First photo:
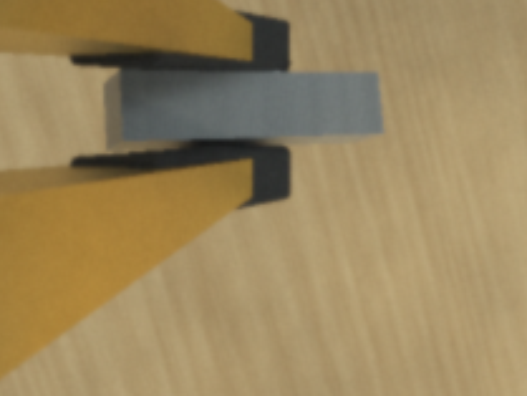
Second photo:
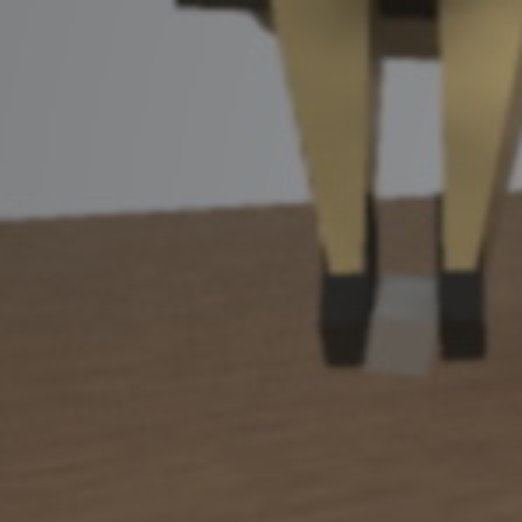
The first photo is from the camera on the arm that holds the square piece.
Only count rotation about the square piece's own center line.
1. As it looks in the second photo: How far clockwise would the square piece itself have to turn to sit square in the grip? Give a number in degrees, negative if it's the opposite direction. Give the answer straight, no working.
-10
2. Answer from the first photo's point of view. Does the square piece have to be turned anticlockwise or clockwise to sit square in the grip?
Clockwise
